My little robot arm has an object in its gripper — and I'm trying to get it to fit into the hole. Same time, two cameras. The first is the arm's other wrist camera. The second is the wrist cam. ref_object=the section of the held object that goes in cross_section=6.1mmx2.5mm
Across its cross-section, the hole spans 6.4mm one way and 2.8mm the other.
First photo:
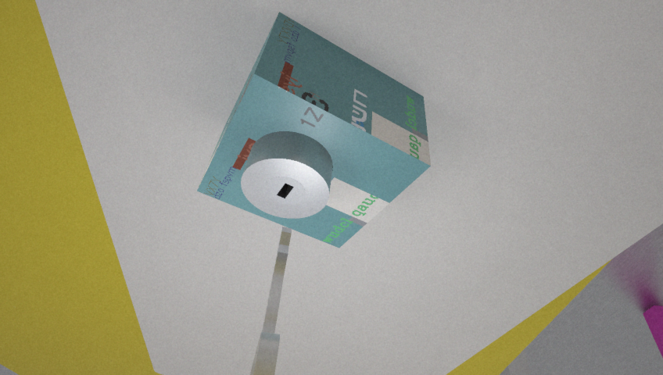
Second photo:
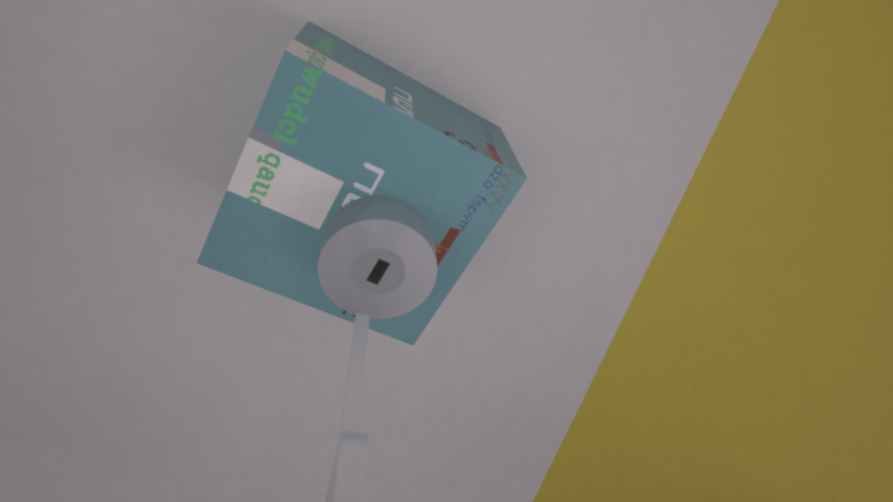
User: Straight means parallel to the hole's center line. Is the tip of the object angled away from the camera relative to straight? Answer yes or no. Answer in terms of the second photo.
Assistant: no
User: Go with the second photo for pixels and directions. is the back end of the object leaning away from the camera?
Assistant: yes
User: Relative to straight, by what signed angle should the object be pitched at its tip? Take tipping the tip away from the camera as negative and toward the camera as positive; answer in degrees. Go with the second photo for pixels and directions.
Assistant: -5°
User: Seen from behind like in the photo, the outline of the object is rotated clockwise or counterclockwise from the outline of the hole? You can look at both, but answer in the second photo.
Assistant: counterclockwise
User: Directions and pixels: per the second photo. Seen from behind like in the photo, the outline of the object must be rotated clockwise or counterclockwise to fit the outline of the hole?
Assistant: clockwise
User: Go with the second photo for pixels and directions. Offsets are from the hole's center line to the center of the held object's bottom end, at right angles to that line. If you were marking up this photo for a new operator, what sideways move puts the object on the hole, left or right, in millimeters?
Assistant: Right, 2.9 mm
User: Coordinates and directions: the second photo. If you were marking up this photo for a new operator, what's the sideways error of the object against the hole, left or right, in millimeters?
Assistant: Left, 2.9 mm
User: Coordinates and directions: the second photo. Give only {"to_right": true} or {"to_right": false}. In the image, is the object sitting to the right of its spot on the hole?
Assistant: {"to_right": false}
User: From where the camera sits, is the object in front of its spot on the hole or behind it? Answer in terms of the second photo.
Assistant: behind
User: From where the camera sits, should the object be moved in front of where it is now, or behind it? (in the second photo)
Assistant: in front
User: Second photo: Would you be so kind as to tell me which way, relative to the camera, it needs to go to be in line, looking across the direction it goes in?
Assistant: Toward the camera
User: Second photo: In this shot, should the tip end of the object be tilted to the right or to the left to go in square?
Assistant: It should be tilted to the left.
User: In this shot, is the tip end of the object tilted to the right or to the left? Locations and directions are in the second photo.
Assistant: It's tilted to the right.
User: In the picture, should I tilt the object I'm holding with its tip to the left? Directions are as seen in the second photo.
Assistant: Yes
